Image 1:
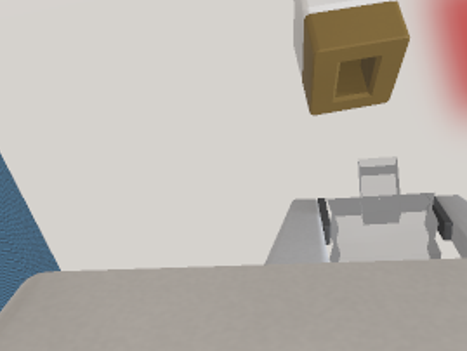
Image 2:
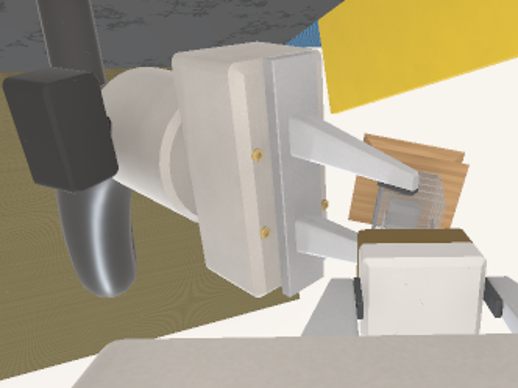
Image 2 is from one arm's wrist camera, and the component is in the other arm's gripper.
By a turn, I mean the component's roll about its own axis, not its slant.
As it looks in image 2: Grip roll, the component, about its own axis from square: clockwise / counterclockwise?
clockwise
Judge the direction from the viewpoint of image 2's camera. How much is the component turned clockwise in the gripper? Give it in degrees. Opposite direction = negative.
10
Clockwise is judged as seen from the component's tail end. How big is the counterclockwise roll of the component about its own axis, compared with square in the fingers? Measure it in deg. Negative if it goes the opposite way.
10
